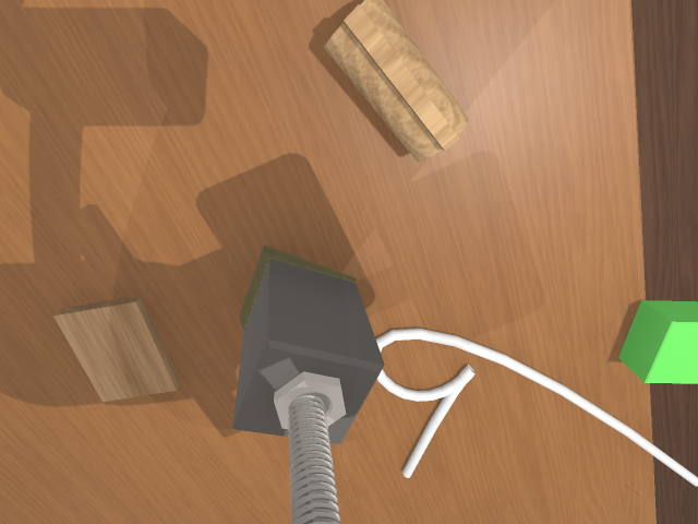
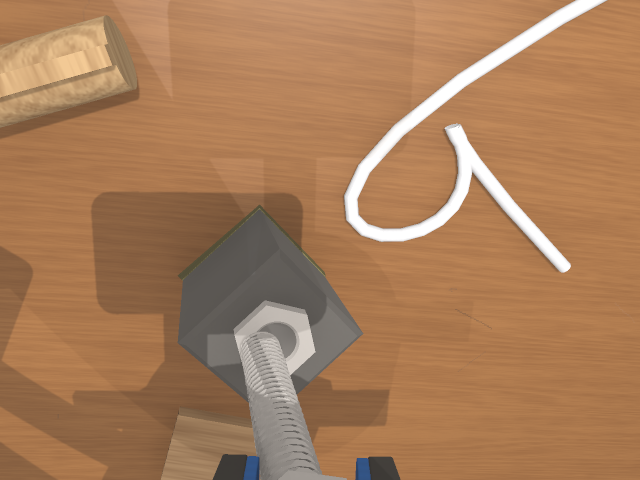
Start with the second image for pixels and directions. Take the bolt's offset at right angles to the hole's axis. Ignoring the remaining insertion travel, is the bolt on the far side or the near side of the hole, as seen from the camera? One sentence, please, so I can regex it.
It is on the near side.
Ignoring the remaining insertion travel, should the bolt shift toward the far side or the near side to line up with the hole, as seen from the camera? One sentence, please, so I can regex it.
It should shift toward the far side.
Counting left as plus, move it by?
-4.7 mm
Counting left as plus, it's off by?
4.7 mm
